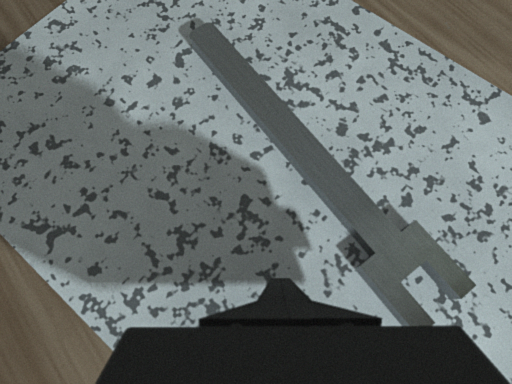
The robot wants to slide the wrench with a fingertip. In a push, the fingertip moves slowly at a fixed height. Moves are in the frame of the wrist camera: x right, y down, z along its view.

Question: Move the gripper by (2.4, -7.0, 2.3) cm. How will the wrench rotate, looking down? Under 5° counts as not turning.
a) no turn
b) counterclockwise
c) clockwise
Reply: a
